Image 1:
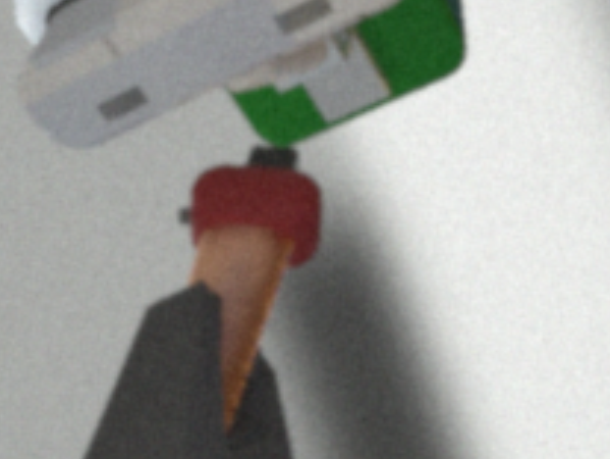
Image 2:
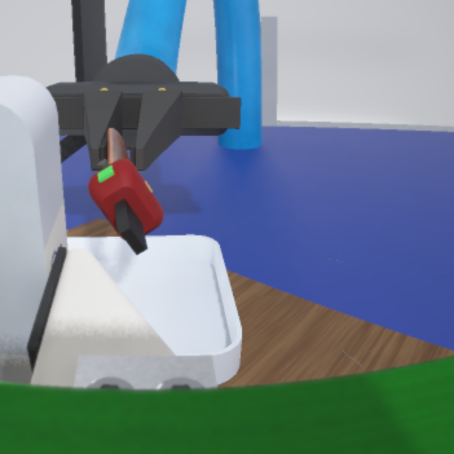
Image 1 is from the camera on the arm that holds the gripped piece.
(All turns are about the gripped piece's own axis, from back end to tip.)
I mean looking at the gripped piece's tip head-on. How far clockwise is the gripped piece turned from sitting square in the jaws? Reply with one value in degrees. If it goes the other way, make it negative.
-31

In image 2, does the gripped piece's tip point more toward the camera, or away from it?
toward

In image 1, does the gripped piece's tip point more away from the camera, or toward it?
away
